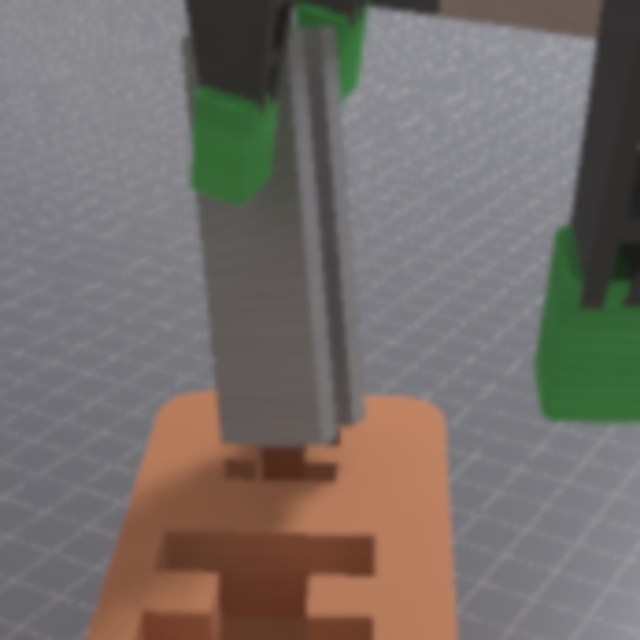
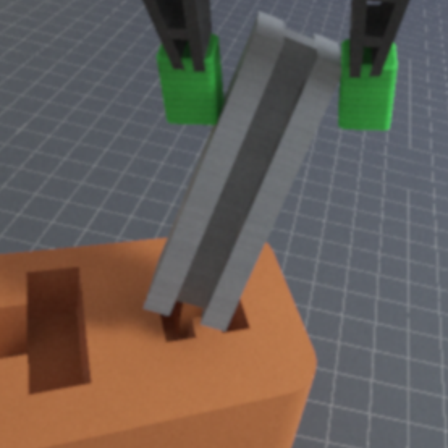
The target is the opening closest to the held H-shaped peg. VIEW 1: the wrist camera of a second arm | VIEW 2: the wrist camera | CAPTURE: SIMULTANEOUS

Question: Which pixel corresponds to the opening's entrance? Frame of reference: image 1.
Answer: (282, 452)
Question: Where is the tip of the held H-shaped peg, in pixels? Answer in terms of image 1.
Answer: (295, 430)
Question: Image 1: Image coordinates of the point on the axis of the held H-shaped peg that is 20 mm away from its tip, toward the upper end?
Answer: (284, 310)
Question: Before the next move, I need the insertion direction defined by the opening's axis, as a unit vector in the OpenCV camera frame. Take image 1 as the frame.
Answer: [-0.03, 0.91, 0.42]
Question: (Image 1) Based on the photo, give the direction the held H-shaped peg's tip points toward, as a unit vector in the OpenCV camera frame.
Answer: [0.07, 0.98, 0.19]
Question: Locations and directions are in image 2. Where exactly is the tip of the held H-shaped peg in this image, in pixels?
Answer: (190, 294)
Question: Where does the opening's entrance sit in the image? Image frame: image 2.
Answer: (200, 303)
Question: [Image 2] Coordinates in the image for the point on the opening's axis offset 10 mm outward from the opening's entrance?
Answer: (206, 272)
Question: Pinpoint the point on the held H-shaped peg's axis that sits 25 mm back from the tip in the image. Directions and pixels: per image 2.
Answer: (229, 201)
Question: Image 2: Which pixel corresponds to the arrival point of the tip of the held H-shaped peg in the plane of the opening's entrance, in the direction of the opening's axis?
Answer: (186, 313)
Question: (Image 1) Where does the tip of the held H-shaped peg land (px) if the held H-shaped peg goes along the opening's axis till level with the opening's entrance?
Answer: (295, 463)
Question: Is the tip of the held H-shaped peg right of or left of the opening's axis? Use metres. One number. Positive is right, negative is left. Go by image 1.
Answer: +0.0021
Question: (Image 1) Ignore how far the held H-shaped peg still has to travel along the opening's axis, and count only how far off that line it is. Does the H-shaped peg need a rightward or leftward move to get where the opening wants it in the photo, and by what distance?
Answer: Leftward, 2.1 mm
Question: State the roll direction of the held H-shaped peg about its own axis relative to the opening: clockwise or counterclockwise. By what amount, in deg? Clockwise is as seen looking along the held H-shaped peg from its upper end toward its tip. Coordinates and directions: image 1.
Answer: 21° clockwise
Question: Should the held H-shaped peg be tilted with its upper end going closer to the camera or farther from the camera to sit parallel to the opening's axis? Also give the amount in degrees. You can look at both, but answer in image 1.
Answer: 15° closer
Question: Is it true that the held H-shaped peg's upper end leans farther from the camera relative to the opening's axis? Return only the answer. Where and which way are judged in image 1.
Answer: Yes
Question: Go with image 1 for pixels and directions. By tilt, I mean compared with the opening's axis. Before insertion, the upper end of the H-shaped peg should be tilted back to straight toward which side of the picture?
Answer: Right
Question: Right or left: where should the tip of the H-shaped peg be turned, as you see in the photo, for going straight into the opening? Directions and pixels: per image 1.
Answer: left
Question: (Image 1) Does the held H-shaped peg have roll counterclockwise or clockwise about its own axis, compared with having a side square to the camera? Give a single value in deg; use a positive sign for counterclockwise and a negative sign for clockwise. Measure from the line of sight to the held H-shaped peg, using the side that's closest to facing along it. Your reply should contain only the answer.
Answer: -26
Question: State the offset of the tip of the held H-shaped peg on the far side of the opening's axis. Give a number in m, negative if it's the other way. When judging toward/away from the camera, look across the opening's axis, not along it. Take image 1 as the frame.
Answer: -0.0038
